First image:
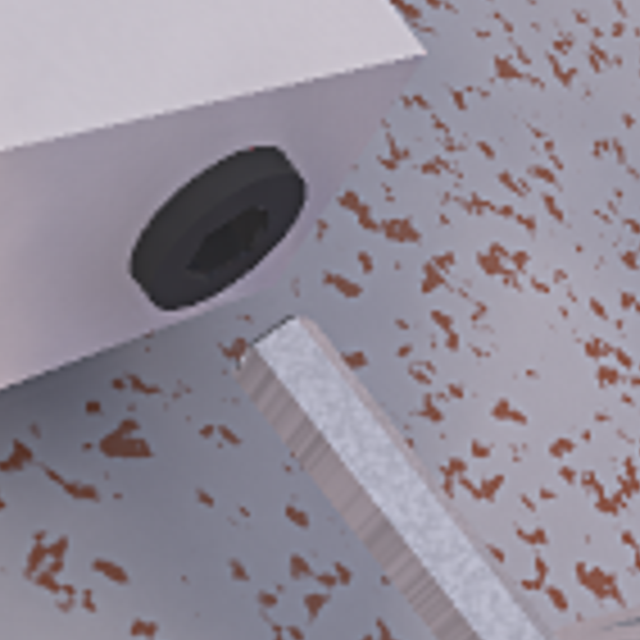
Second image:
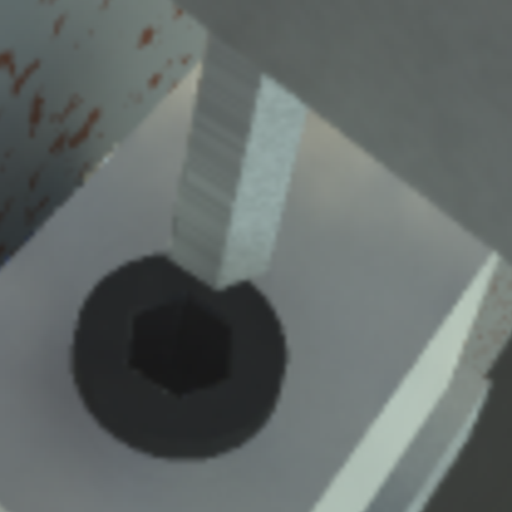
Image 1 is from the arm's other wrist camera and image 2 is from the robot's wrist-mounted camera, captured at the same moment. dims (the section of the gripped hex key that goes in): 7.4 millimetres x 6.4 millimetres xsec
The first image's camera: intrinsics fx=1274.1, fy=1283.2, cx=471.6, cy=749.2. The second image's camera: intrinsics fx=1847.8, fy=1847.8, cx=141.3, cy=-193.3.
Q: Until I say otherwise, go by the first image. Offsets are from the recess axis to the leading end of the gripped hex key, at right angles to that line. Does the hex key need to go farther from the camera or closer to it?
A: Farther from the camera, by 2 mm.

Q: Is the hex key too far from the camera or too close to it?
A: Too close to the camera, by 2 mm.

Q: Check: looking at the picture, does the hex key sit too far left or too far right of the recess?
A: Too far left
